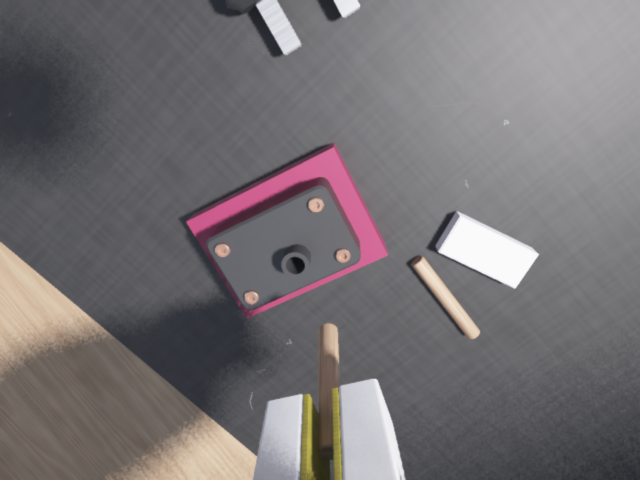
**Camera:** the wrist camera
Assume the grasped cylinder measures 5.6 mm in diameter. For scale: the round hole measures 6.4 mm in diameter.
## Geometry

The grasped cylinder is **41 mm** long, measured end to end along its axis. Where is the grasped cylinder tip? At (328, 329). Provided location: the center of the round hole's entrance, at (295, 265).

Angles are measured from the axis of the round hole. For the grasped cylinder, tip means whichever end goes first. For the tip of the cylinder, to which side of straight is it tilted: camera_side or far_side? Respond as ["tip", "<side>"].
["tip", "camera_side"]

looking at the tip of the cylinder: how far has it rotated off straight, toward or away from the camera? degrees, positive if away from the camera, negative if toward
-11°

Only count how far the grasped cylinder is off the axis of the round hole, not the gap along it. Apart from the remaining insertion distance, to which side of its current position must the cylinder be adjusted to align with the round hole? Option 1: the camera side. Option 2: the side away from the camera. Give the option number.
1

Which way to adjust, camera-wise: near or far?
Near.

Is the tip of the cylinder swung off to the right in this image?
No.

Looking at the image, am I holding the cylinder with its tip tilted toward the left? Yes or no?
Yes

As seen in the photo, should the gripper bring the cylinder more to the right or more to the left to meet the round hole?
It should bring it more to the left.

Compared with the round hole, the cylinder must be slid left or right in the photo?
Left

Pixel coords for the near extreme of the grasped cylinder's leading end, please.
(329, 322)

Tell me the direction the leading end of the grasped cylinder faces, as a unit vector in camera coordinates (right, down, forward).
[0.00, -0.53, 0.85]

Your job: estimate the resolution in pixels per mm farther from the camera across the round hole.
2.8

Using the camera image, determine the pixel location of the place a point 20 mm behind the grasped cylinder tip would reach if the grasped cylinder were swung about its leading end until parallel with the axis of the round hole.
(325, 369)

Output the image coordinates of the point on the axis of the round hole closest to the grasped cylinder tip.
(287, 297)

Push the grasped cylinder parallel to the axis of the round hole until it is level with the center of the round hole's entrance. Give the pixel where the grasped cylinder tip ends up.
(330, 293)
